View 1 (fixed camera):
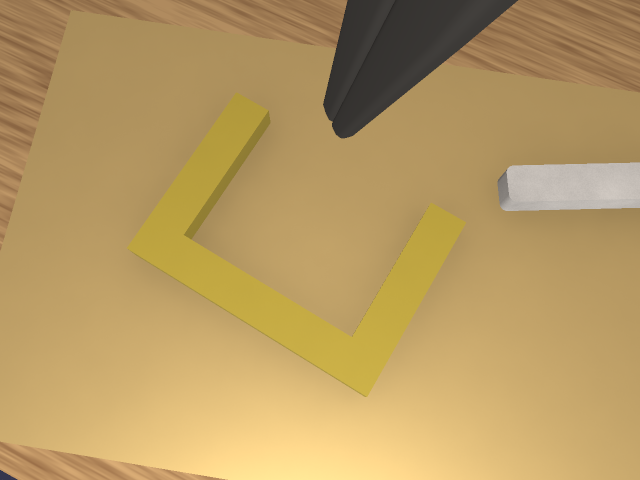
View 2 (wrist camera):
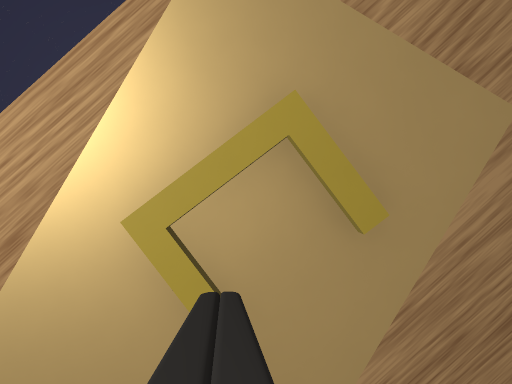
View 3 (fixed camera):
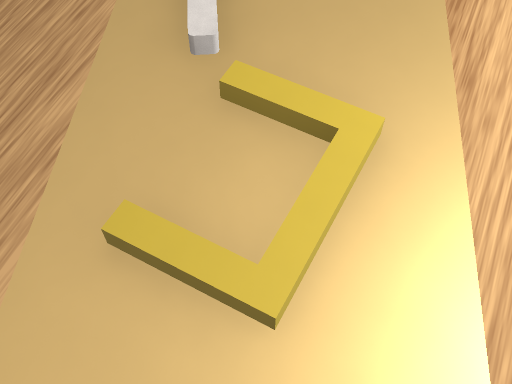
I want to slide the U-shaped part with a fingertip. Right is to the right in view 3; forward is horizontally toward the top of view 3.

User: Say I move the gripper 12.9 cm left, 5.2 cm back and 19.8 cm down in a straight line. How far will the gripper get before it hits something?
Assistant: About 23.5 cm
